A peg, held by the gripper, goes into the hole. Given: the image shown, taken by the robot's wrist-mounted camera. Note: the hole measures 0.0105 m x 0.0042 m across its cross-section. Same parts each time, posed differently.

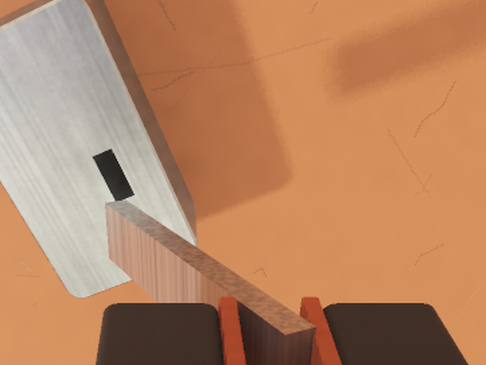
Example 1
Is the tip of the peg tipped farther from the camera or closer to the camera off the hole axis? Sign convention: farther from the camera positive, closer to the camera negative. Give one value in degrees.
14
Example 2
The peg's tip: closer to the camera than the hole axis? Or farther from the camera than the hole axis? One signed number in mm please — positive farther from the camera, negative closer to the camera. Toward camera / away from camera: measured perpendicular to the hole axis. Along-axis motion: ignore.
2
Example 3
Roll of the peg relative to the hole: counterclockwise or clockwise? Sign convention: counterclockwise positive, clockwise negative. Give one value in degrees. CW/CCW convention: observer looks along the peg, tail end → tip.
-23
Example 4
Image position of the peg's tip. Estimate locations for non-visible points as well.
(117, 229)
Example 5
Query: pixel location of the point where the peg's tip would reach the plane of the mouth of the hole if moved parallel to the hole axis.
(123, 187)
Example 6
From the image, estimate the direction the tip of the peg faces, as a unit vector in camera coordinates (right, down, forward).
[-0.41, -0.39, 0.83]
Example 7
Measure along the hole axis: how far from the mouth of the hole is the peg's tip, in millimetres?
18 mm

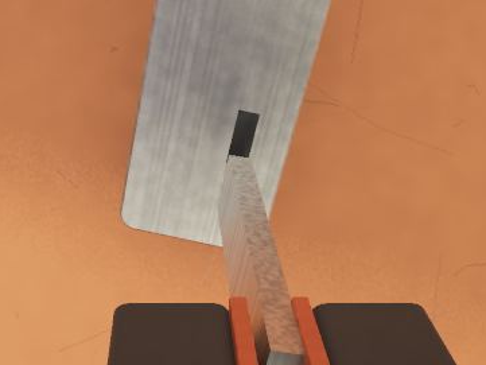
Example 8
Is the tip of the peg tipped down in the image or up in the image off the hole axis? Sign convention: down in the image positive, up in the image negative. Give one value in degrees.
-7
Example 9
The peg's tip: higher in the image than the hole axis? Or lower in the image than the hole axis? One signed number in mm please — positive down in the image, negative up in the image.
4
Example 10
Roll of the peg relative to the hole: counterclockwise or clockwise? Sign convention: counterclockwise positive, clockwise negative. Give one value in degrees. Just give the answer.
2
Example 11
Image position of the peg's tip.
(233, 183)
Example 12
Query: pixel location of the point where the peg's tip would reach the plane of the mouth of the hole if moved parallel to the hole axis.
(231, 159)
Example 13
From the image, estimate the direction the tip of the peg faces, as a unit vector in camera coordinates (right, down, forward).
[0.00, -0.56, 0.83]
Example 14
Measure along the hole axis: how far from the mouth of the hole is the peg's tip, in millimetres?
Can't tell exactly when looking along the axis: roughly 7 to 22 mm. A look from the side would settle it.
